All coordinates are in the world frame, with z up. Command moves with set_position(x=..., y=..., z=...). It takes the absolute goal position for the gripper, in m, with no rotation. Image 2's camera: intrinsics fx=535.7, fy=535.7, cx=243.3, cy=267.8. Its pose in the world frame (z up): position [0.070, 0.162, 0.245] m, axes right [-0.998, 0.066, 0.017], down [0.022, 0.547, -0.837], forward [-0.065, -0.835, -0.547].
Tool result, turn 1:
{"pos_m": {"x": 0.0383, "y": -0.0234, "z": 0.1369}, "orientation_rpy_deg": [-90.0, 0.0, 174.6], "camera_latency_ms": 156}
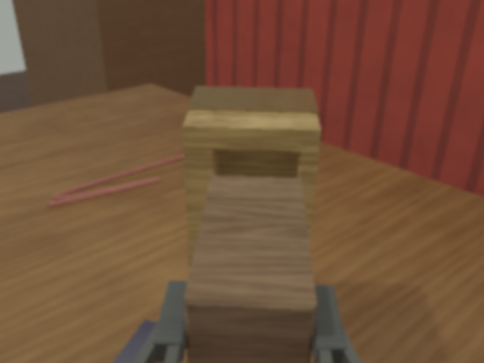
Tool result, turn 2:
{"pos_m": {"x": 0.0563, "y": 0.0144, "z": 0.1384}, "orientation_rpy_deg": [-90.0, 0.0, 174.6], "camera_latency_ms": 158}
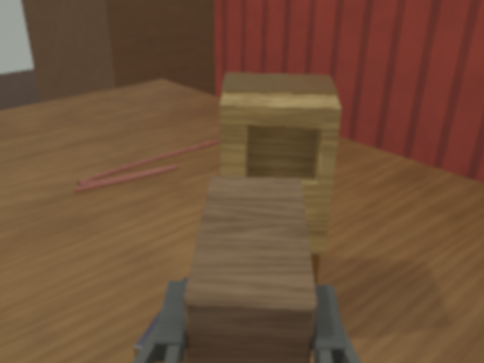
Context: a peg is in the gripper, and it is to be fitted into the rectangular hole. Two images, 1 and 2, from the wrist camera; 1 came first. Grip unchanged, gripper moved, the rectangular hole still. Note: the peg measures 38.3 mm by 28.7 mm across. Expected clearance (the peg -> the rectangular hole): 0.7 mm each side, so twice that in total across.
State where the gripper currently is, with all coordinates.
{"x": 0.0563, "y": 0.0144, "z": 0.1384}

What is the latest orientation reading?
[-90.0, 0.0, 174.6]
